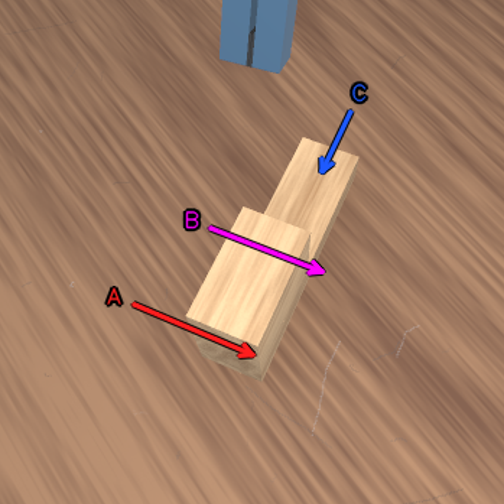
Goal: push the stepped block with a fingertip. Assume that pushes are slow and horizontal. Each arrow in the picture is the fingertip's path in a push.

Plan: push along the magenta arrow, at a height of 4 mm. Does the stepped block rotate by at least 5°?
Yes.
